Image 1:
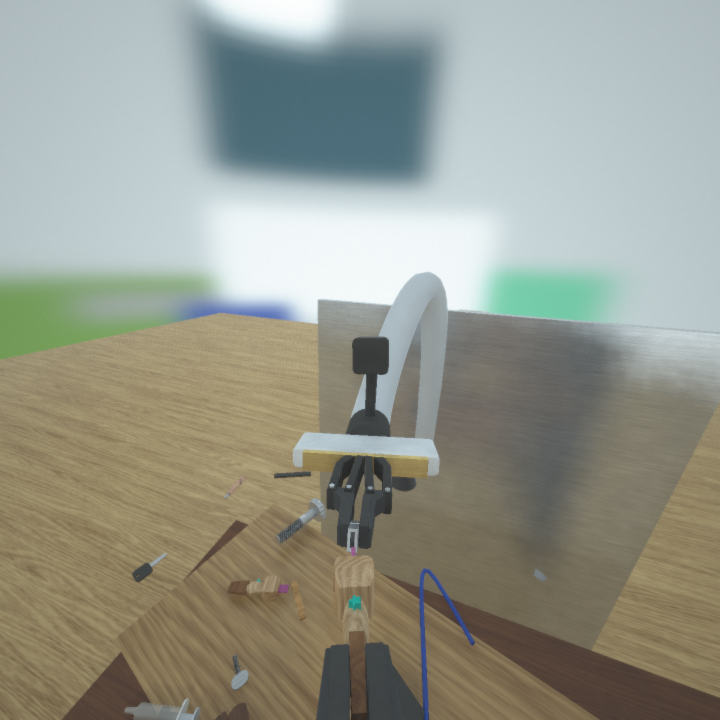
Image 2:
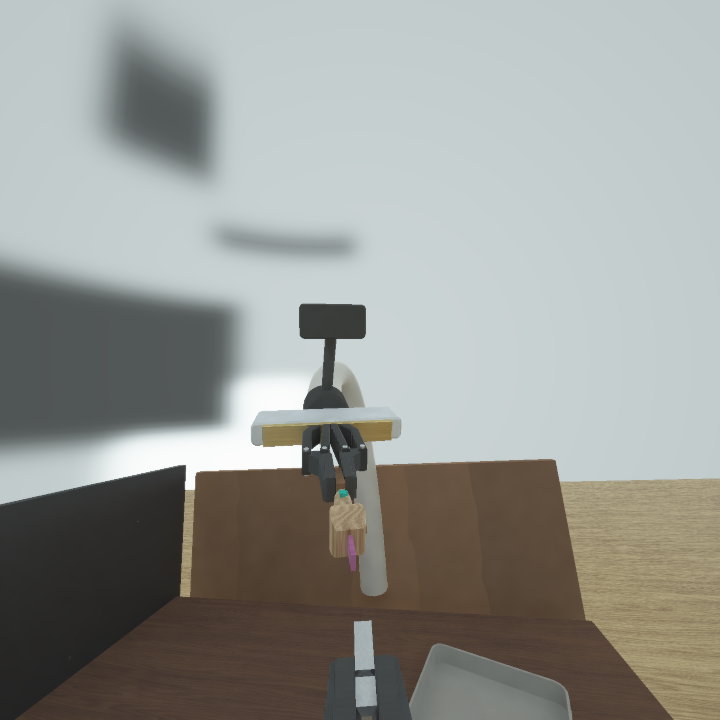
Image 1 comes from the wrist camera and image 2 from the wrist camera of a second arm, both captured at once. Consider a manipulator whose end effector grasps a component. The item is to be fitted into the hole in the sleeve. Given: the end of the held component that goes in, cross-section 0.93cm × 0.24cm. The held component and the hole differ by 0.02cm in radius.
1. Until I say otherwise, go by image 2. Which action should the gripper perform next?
Swing the component's rear end 8° right and 17° closer to the camera, pivoting on its tip. Twist it 4° clockwise, as seen from its rear end. Move the component 3 mm right. Then slide it straight in.
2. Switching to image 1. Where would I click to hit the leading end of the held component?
x=353, y=554
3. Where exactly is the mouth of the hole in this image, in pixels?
x=352, y=540
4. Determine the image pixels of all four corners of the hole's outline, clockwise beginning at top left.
x=350, y=531, x=354, y=532, x=354, y=548, x=349, y=548
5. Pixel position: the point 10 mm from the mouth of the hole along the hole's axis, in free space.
x=350, y=545
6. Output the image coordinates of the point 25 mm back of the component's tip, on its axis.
x=354, y=588
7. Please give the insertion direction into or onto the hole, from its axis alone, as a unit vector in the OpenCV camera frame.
[0.07, 0.29, 0.95]
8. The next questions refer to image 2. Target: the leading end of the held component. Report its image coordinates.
x=353, y=562
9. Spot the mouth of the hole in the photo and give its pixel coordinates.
x=362, y=629
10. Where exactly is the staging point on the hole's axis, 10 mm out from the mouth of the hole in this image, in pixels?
x=361, y=600
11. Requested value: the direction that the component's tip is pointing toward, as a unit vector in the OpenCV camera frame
[0.17, 0.14, -0.97]
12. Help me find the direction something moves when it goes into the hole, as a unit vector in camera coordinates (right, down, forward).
[0.05, 0.42, -0.91]
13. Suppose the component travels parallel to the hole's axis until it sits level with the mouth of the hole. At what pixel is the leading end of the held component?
x=355, y=630
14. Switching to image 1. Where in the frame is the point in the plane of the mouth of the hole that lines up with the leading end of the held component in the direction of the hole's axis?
x=356, y=540
